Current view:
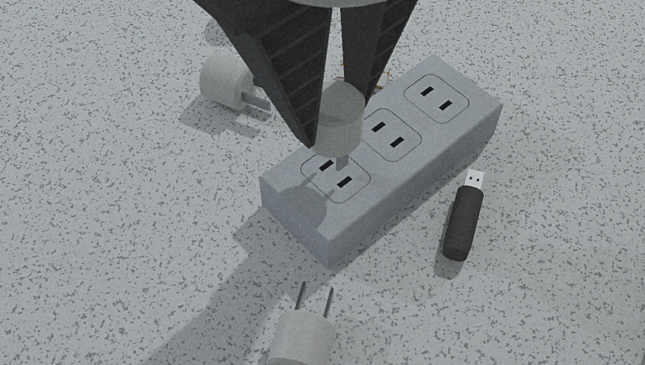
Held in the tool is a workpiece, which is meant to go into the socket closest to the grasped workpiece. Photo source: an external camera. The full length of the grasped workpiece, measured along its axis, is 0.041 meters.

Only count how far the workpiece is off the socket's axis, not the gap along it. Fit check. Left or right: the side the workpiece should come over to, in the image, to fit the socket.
Right

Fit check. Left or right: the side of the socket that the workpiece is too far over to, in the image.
Left

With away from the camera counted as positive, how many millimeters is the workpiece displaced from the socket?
1.0 mm

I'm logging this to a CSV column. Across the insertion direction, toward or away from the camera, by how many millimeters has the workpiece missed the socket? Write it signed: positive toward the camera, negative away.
-1.0

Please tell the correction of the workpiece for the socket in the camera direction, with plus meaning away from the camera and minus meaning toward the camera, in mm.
-1.0 mm
